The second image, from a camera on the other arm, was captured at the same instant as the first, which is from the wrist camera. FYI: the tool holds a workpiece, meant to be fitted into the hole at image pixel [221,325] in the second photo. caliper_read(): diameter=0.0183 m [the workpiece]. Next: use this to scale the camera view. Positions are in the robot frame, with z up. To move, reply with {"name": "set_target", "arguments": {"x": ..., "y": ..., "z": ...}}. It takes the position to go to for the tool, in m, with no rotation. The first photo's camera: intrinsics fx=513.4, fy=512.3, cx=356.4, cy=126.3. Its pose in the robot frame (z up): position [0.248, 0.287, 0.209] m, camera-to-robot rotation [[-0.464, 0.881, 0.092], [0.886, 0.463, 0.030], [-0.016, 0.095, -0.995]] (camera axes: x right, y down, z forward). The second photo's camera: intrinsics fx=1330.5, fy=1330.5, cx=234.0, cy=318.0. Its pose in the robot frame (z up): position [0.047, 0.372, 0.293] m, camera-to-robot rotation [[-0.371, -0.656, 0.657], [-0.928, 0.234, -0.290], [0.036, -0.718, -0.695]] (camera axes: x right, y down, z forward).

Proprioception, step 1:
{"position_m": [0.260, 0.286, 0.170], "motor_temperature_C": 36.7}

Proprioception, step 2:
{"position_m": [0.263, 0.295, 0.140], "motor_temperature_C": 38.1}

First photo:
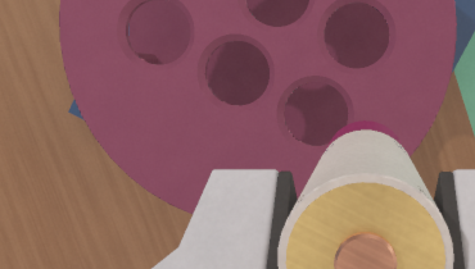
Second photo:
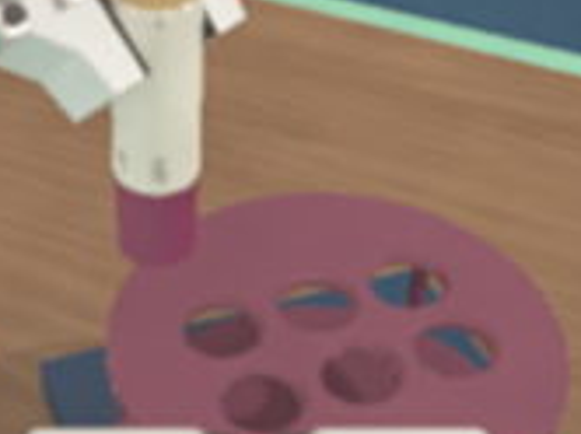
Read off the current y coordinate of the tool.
0.295
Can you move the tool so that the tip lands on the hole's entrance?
{"name": "set_target", "arguments": {"x": 0.263, "y": 0.278, "z": 0.108}}
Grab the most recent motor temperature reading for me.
38.1 C
